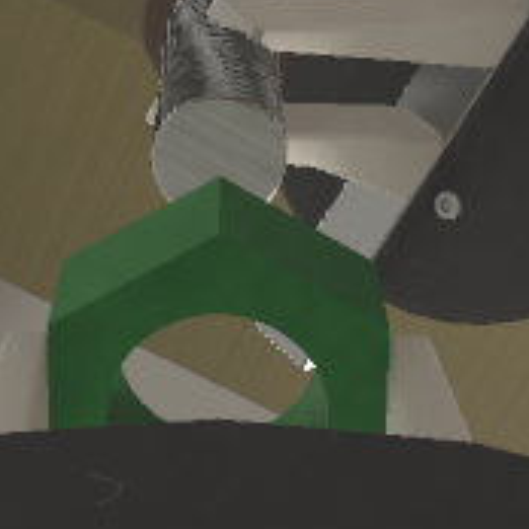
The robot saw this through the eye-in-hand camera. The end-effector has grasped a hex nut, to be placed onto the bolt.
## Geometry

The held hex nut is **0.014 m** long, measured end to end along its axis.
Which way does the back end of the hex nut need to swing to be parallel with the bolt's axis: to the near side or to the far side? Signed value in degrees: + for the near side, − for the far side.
-1
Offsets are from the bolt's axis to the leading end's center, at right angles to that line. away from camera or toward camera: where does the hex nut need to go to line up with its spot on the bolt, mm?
away from camera, 3 mm
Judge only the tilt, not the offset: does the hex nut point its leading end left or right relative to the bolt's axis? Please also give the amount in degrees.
0°
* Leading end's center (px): (218, 342)
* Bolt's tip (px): (218, 160)
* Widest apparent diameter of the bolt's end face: 128 px
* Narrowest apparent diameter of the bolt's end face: 120 px
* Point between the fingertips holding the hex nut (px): (218, 379)
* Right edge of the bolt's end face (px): (282, 161)
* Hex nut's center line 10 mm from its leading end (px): (217, 396)
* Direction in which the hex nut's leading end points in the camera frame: [0.00, -0.26, 0.97]
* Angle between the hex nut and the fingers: 1°
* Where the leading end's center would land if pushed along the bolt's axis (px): (221, 136)
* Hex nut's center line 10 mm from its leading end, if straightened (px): (217, 398)
